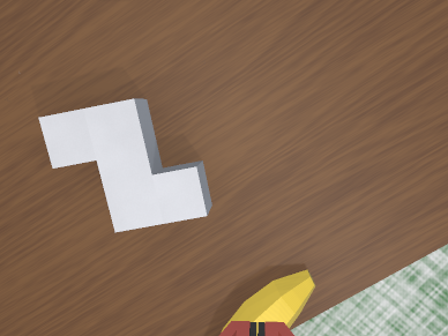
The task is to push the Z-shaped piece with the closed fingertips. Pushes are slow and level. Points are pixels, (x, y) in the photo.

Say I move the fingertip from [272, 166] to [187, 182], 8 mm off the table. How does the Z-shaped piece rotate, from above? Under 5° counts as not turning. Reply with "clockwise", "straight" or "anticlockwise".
clockwise
